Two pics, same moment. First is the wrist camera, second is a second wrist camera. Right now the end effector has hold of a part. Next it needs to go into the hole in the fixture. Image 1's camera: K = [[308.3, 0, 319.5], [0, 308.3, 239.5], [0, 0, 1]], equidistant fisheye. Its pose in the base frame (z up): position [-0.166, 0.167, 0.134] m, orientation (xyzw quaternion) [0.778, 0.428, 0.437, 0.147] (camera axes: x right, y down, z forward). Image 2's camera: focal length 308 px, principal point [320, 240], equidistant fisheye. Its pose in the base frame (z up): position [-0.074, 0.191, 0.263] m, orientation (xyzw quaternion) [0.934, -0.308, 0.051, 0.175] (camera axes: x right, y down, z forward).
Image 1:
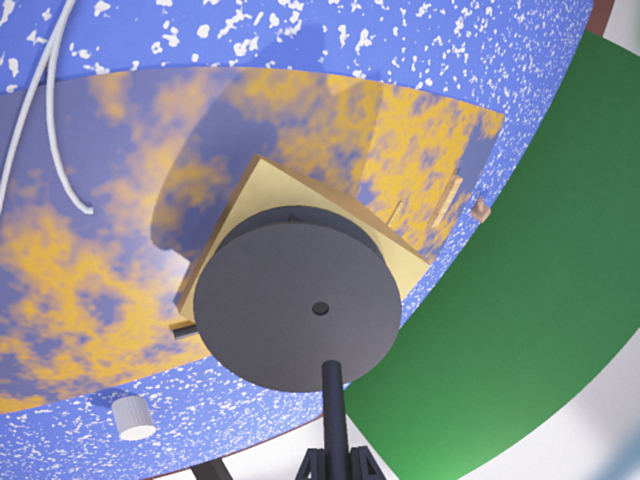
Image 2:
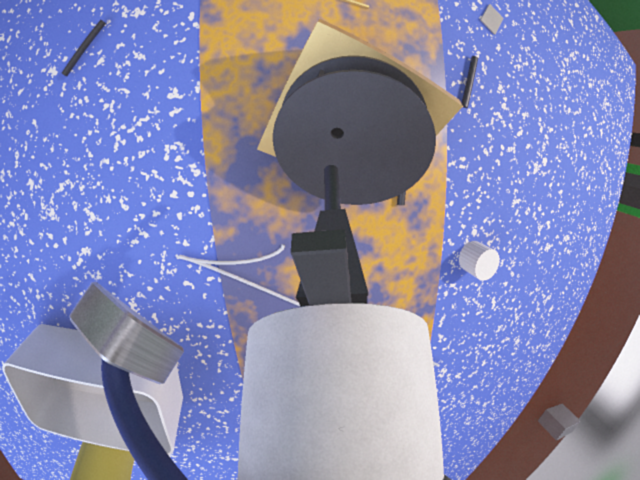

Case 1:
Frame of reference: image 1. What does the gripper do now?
Tilt the part's tail end 5 degrees toward the camera, pivoting on its tip. Shift the part 2.7 mm left and 0.8 mm away from the camera. Then guide it straight in.
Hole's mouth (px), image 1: [320, 308]
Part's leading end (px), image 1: [331, 366]
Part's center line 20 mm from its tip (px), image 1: [334, 409]
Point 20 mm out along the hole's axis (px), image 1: [322, 334]
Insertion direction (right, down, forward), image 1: [-0.03, -0.37, 0.93]
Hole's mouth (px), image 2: [337, 133]
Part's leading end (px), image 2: [331, 170]
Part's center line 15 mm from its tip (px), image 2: [332, 189]
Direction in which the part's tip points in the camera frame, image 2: [0.00, -0.80, 0.60]
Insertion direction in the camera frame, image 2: [0.09, -0.79, 0.60]
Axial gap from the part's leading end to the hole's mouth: 40.7 mm
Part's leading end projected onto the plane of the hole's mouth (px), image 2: [335, 129]
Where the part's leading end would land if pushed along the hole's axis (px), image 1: [325, 307]
